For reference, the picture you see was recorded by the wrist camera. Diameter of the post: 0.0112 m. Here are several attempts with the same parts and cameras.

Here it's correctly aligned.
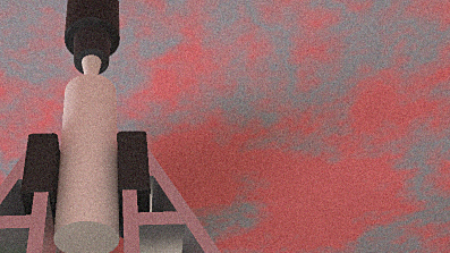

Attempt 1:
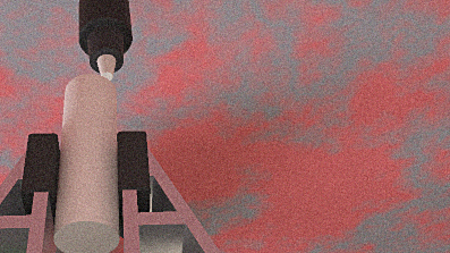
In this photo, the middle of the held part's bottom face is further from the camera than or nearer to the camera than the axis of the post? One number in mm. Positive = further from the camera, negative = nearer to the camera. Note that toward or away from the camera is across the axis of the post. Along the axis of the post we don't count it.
-3.1

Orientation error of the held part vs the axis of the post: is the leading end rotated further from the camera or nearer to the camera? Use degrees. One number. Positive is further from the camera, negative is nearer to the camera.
0.6
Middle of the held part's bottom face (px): (90, 92)
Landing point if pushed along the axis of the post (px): (90, 68)

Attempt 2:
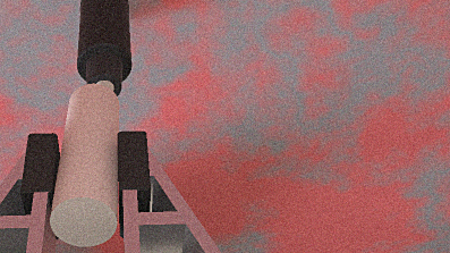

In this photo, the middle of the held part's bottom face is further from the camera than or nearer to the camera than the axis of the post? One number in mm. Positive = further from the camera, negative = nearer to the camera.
-1.0

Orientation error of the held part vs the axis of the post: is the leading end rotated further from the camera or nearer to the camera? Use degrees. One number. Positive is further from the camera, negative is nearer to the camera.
8.6
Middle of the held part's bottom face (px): (94, 104)
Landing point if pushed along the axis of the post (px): (94, 100)

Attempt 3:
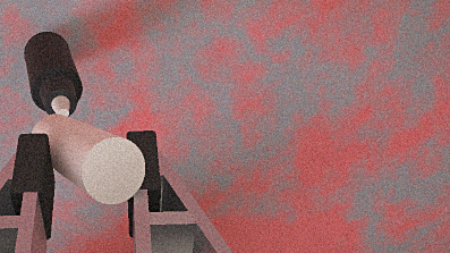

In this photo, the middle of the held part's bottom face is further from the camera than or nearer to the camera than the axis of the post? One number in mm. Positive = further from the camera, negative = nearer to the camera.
2.0

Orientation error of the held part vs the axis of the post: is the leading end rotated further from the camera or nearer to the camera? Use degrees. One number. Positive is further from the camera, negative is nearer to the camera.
17.3
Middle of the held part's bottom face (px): (54, 138)
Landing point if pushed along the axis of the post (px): (51, 123)

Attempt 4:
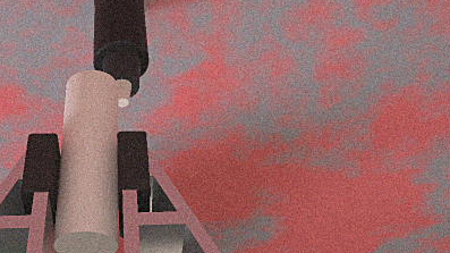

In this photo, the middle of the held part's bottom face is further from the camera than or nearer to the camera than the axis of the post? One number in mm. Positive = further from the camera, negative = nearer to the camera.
-6.7

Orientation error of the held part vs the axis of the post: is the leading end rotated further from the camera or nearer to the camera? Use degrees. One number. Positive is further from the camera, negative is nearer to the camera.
-6.0
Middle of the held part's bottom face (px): (92, 87)
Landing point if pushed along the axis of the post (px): (92, 84)

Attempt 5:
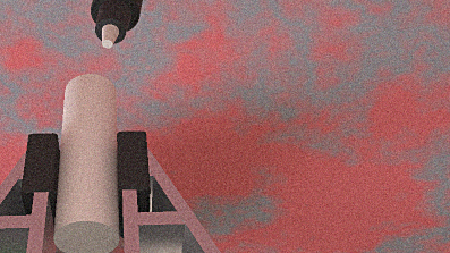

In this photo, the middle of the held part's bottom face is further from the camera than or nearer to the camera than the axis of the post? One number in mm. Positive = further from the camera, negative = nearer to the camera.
-4.3
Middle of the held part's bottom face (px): (90, 92)
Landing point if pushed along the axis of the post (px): (106, 32)

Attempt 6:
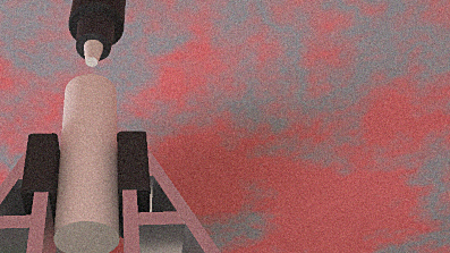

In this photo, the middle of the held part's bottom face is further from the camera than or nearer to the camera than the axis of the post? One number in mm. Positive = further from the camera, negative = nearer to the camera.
4.1

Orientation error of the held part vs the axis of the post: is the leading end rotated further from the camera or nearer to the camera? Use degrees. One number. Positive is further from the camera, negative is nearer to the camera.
-1.6
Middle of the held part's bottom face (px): (90, 92)
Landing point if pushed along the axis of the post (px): (92, 73)

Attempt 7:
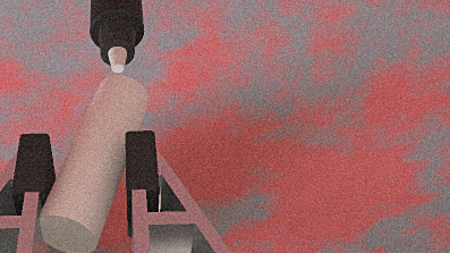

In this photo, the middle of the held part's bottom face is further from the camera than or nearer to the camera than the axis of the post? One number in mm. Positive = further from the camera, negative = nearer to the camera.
-0.4

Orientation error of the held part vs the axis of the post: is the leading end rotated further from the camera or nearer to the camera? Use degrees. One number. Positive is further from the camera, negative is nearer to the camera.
0.9
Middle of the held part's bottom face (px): (123, 94)
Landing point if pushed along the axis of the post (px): (123, 67)
